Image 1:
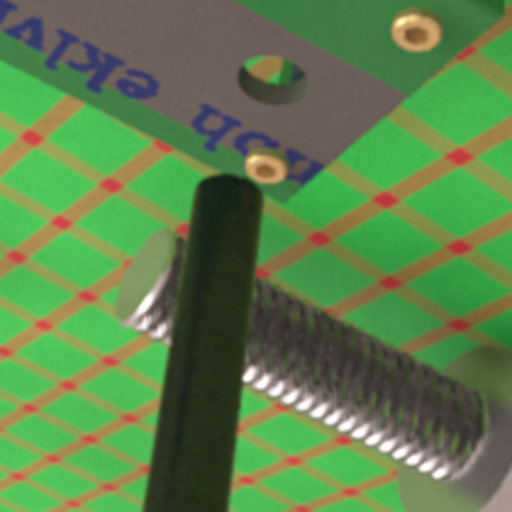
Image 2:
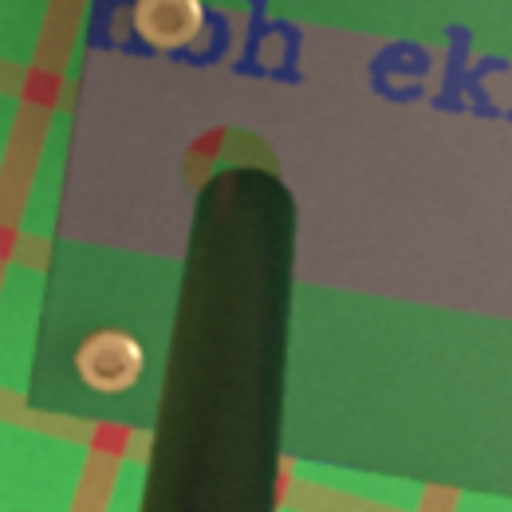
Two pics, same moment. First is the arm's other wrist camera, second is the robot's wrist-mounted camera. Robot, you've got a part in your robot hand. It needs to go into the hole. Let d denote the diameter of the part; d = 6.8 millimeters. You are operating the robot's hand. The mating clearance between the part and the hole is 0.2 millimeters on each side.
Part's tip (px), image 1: (229, 194)
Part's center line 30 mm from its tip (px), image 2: (213, 469)
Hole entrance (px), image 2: (230, 174)
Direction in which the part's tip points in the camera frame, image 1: [0.15, -0.71, 0.69]
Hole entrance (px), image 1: (272, 81)

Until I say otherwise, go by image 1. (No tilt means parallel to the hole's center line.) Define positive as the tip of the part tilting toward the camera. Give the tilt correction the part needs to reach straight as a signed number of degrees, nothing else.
3

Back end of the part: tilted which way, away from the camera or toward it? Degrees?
Toward the camera, 3°
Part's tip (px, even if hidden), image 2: (245, 211)
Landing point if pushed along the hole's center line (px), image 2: (249, 140)
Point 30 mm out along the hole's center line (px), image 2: (215, 365)
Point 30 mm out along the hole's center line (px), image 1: (224, 334)

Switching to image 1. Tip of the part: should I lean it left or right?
Right.

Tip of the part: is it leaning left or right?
Left.
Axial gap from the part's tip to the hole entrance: 13 mm

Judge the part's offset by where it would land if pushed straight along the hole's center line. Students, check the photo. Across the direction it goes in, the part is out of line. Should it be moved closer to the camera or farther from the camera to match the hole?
Closer

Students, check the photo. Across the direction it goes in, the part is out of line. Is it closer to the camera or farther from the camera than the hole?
Farther
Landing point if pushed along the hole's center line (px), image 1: (250, 91)

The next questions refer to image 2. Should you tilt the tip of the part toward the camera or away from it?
away

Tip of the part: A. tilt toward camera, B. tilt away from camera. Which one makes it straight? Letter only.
B

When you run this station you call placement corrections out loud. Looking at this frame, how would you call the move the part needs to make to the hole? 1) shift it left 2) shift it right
1

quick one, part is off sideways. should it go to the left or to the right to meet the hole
to the left
